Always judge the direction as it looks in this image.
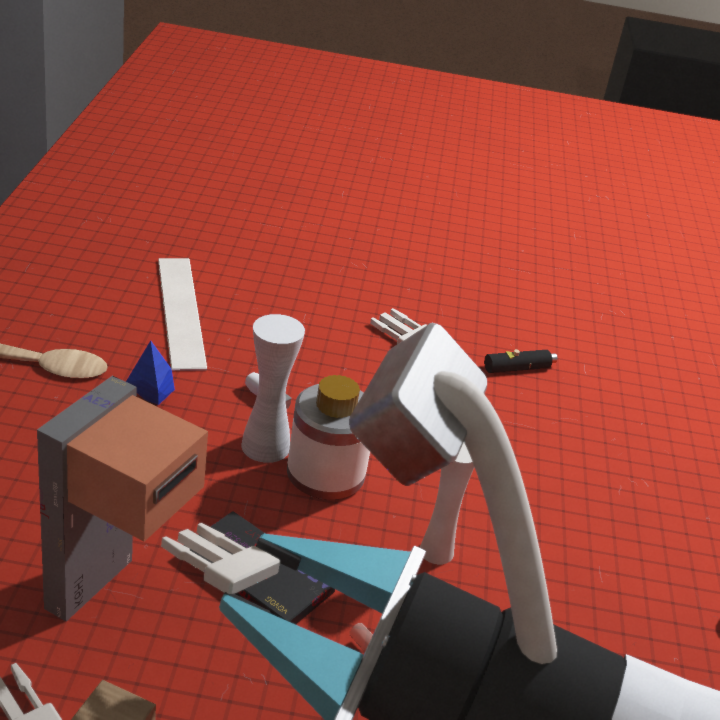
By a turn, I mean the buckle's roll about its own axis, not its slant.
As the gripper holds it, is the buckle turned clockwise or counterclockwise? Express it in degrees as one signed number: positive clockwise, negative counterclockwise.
18
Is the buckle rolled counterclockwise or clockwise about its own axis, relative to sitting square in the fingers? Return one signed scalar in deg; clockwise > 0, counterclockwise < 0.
18
